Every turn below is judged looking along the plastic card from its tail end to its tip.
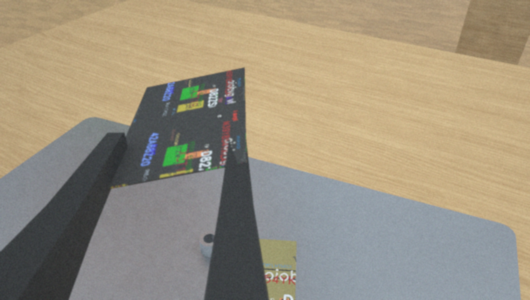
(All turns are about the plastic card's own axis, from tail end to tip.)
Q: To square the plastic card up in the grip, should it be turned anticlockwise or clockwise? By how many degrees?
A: clockwise, 11°
